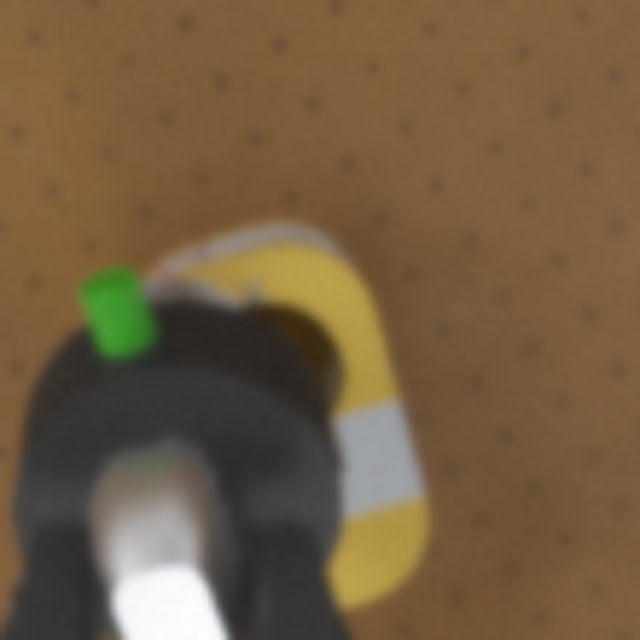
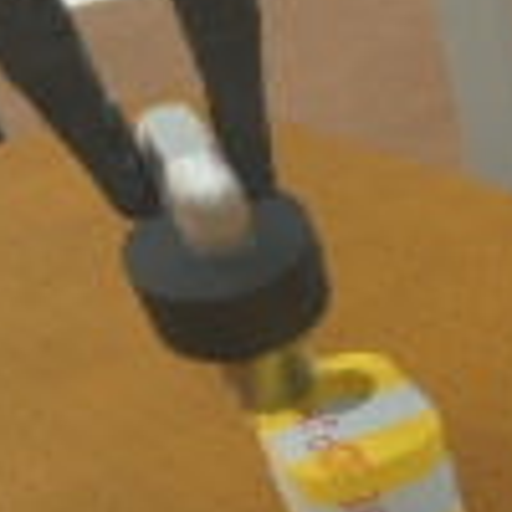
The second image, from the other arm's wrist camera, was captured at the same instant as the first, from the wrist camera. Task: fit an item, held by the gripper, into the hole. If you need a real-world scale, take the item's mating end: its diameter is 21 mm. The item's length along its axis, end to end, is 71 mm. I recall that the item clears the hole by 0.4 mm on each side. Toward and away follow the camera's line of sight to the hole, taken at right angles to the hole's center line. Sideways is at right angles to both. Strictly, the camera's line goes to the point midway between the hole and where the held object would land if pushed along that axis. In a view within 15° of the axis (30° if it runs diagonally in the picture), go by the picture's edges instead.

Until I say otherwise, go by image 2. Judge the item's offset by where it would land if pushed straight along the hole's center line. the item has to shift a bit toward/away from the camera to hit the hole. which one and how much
toward, 6.9 mm
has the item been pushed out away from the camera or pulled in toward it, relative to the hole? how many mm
pushed out away from the camera, 6.9 mm
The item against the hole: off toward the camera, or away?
away
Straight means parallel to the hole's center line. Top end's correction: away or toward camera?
away
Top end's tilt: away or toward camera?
toward
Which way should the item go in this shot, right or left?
It should go right.
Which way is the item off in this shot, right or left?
It's off to the left.
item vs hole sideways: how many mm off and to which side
11.7 mm, left
